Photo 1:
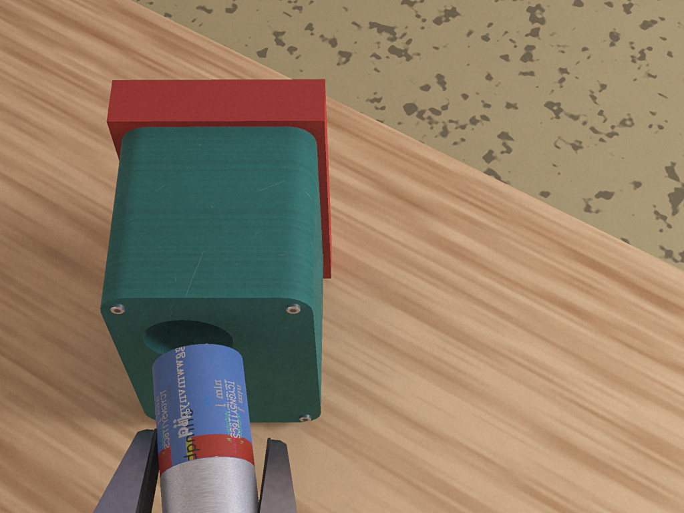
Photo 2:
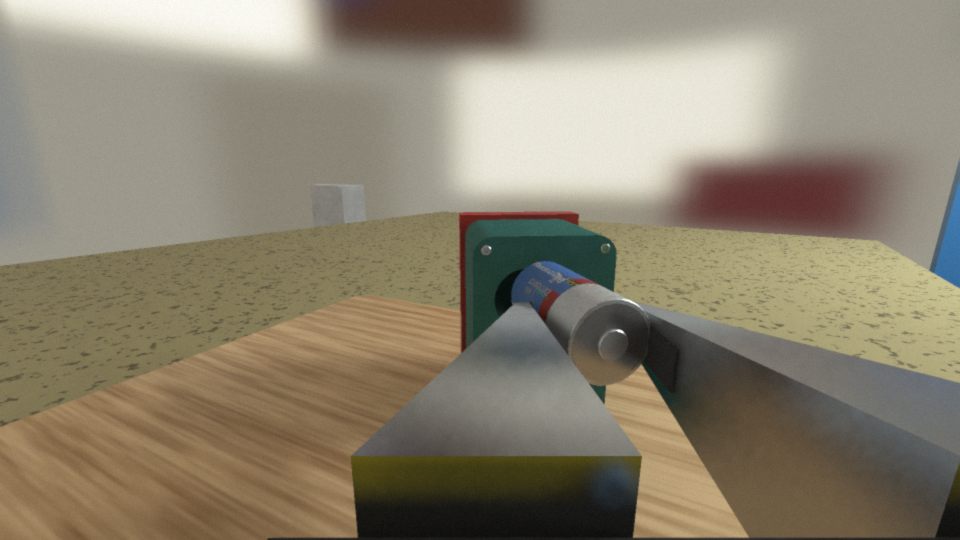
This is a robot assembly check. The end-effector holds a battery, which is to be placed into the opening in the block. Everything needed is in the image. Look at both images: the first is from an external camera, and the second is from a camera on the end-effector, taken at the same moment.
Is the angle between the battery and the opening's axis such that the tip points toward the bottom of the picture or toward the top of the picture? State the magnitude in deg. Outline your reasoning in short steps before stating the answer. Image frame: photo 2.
Tip at (542, 293)
50 mm back along its center line: (611, 343)
If it were straight, that would be at (585, 345)
The difference has a component of 0.1 px toward the top of the picture
At about 3.37 px/mm, that's 0.1 / 3.37 = 0.0 mm
Its tail end leans asin(0.0 / 50) = 0° that way
Answer: 0 degrees
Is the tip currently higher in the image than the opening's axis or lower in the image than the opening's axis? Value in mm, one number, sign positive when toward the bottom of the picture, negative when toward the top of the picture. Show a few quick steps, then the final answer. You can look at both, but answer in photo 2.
Tip at (542, 293), opening at (526, 299)
Gap along the axis ≈ 10.2 mm
Pushed straight in, it lands at (536, 286)
Its miss has a component of 13.2 px toward the top of the picture
Scale that way ≈ 2.28 px/mm
Offset = 13.2 / 2.28 = 5.8 mm
Answer: -5.8
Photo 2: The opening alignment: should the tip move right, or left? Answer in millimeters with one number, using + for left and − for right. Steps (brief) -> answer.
Tip at (542, 293), opening at (526, 299)
Gap along the axis ≈ 10.2 mm
Pushed straight in, it lands at (536, 286)
Its miss has a component of 10.0 px right
Scale that way ≈ 2.34 px/mm
Offset = 10.0 / 2.34 = 4.3 mm
Answer: 4.3
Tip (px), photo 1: (197, 363)
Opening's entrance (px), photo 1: (188, 340)
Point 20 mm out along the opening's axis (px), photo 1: (182, 402)
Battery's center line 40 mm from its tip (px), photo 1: (209, 496)
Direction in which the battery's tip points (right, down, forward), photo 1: [-0.15, -0.85, 0.50]
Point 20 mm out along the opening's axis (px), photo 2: (536, 315)
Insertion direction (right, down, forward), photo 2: [-0.09, -0.23, 0.97]
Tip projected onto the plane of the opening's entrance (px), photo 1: (200, 331)
